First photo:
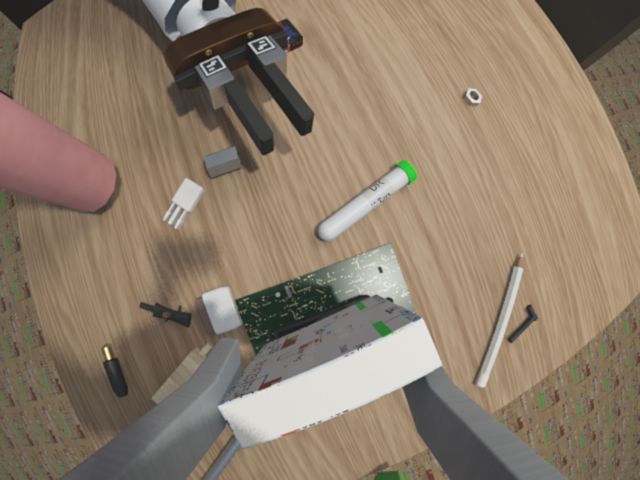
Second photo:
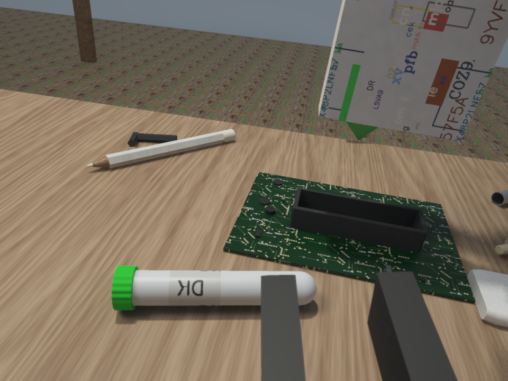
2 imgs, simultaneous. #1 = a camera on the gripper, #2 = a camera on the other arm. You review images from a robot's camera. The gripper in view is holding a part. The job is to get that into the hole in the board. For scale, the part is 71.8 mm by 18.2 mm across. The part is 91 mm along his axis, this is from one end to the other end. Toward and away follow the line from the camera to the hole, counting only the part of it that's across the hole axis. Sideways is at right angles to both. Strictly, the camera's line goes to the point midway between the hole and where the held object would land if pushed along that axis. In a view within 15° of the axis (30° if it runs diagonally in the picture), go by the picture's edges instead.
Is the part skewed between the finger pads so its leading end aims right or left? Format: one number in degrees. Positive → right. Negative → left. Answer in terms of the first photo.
0
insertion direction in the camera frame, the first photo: [-0.04, 0.09, 1.00]

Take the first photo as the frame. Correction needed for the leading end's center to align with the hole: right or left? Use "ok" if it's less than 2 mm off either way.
right

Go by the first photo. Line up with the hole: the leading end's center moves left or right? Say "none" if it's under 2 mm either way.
right
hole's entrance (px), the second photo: [358, 208]
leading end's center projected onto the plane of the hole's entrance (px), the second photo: [361, 216]
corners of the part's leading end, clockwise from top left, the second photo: [318, 105], [450, 128], [460, 141], [318, 117]

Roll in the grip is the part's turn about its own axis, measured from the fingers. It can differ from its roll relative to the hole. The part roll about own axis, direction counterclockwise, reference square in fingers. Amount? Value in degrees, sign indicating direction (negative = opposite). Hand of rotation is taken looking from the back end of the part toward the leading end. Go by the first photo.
26
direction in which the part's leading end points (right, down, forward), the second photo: [-0.13, 0.84, 0.53]

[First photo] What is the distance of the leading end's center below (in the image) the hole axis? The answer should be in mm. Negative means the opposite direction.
-7.9

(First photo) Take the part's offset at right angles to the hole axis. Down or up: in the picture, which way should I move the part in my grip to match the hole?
down

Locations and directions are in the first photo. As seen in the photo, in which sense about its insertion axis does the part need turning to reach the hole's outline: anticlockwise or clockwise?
clockwise
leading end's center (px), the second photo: [386, 122]
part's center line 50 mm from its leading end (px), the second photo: [419, 21]
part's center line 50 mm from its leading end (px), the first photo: [327, 357]
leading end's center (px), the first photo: [326, 334]

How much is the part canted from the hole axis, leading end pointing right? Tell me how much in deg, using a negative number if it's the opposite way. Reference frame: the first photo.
3

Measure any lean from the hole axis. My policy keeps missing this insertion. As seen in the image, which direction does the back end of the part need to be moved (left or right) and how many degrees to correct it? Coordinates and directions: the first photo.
Right, 3 degrees
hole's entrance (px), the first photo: [327, 329]
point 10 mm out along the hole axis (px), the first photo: [328, 331]
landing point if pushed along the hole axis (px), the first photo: [322, 319]
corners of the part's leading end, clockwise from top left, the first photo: [264, 344], [376, 294], [388, 321], [278, 371]
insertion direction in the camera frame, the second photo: [-0.08, 0.85, 0.51]

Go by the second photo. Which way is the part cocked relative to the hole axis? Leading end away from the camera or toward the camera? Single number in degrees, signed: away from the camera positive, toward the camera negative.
0
